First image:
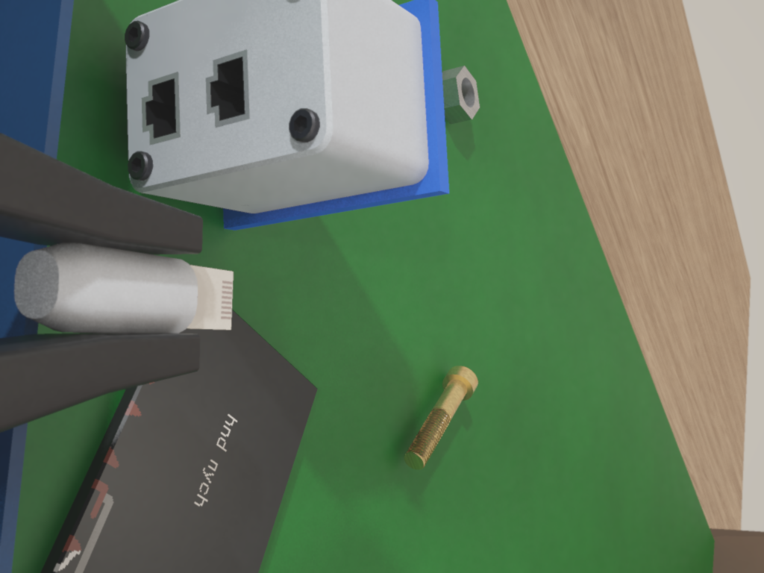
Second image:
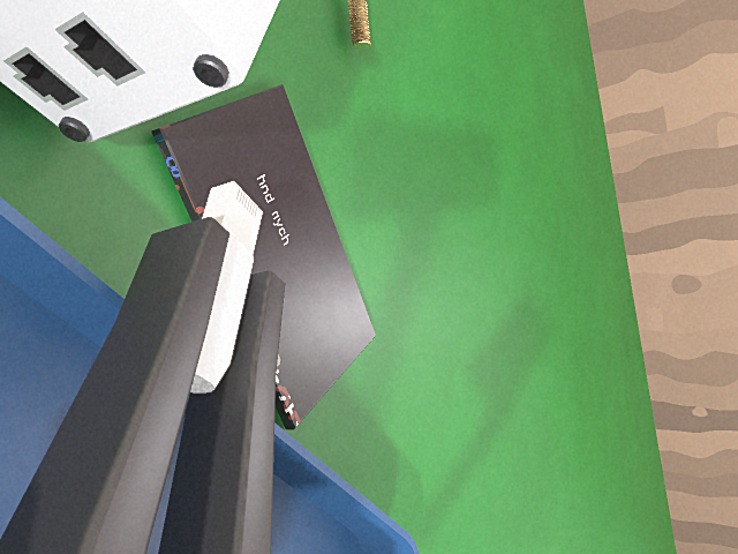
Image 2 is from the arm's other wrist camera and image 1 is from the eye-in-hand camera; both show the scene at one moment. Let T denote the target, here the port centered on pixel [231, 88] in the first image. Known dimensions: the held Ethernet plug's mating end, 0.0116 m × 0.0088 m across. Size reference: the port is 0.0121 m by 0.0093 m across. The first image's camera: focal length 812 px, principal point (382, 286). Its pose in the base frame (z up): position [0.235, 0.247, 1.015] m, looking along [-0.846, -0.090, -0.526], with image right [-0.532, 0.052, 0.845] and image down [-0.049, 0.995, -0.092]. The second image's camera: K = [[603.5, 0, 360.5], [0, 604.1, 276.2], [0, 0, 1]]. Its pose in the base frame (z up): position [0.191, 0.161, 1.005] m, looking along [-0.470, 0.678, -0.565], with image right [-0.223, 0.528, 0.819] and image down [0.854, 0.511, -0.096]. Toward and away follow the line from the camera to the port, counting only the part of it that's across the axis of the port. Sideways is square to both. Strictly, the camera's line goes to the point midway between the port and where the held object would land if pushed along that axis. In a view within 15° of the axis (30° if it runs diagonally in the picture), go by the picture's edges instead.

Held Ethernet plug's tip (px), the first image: (218, 300)
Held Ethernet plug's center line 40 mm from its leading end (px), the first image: (73, 287)
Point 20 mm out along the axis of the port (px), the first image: (156, 61)
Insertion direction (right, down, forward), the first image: [0.53, 0.05, 0.85]
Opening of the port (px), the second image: (101, 51)
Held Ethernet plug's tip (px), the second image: (237, 199)
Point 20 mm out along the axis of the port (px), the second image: (51, 130)
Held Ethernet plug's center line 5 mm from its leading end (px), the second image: (233, 215)
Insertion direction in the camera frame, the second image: [0.22, -0.85, 0.47]
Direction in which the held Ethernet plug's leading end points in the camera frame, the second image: [0.08, -0.82, 0.56]
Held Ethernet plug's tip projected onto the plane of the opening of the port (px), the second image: (239, 194)
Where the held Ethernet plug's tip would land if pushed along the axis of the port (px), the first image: (224, 300)
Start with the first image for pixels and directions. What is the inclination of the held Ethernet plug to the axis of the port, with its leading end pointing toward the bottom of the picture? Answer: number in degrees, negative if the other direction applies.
+3
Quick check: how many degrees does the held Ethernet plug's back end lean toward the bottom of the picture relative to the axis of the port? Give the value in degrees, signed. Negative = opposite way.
-3
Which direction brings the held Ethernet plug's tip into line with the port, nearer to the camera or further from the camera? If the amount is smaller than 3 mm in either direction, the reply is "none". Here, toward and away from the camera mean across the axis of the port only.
Further
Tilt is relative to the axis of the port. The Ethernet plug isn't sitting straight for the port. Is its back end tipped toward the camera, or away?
Toward
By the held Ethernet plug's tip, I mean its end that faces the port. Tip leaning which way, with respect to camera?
Away from the camera.
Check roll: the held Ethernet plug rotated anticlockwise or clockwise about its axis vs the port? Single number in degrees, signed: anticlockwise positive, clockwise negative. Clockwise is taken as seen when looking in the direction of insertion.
-5
